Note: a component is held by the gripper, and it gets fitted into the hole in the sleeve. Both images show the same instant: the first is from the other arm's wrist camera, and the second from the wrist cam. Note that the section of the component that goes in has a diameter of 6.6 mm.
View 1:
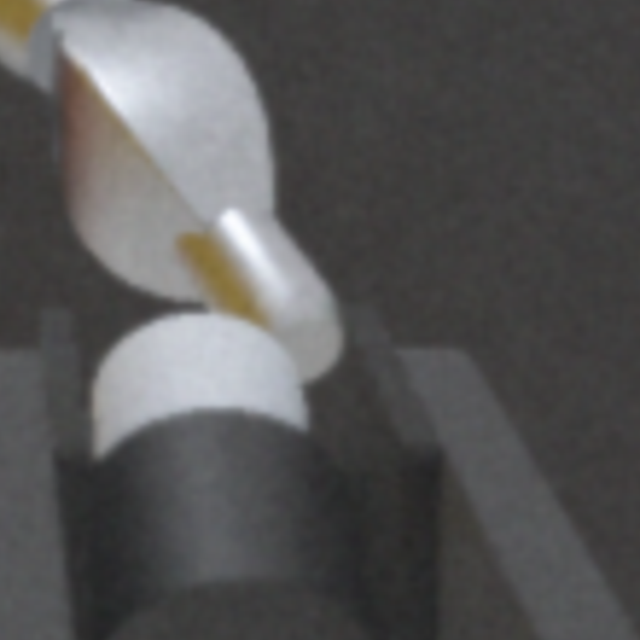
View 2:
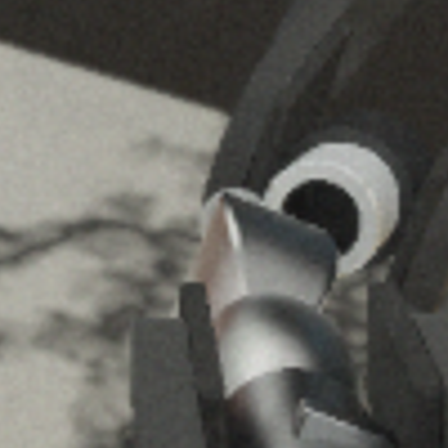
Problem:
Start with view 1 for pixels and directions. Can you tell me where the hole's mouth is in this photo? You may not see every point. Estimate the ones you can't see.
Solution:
(196, 394)

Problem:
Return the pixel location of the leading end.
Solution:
(303, 350)

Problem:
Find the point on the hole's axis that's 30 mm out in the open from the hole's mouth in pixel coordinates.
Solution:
(158, 115)

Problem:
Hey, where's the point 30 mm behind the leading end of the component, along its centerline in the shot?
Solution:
(113, 83)

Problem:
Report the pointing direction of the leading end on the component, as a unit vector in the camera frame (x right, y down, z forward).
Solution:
[0.31, 0.48, -0.82]

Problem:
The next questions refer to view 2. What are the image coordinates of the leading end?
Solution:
(232, 217)

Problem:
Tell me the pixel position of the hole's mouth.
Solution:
(319, 220)

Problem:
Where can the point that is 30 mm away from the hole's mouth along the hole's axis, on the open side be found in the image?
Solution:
(245, 289)

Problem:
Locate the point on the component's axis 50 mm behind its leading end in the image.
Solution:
(284, 412)

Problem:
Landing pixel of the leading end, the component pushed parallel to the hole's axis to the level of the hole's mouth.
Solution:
(248, 204)

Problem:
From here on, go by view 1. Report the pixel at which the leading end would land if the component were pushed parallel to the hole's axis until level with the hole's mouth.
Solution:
(316, 417)

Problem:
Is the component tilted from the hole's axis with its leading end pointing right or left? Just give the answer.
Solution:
Right

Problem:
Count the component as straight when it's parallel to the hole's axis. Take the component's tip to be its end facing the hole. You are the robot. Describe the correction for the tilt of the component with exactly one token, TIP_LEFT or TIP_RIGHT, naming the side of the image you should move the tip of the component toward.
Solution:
TIP_LEFT

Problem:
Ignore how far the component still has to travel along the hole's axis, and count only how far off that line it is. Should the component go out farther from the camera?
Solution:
No

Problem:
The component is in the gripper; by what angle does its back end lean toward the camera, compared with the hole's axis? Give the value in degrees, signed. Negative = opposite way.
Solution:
6

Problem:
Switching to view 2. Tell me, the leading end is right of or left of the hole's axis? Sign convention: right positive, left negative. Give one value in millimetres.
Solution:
-7
